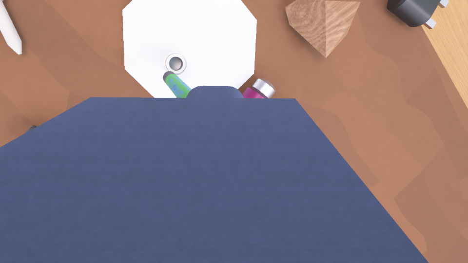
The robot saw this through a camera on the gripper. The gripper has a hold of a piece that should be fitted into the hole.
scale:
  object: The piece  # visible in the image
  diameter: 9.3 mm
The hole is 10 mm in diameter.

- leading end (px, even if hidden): (169, 77)
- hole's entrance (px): (175, 63)
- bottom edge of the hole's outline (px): (176, 70)
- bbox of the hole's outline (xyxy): [168, 56, 182, 70]
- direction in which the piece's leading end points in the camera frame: [-0.35, -0.33, 0.88]
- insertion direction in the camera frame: [-0.22, -0.22, 0.95]

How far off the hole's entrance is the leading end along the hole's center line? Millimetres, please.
Hard to tell when looking along the axis: roughly 0 to 14 mm. A look from the side would help.
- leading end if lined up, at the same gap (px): (176, 63)
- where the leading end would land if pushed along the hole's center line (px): (169, 76)

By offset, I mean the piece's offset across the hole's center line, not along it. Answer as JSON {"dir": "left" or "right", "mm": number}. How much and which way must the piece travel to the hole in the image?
{"dir": "right", "mm": 5.3}

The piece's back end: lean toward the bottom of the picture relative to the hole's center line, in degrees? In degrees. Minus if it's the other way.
7.3

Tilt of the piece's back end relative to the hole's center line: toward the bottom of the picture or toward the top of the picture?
down

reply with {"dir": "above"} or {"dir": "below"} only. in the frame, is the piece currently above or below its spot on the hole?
{"dir": "below"}
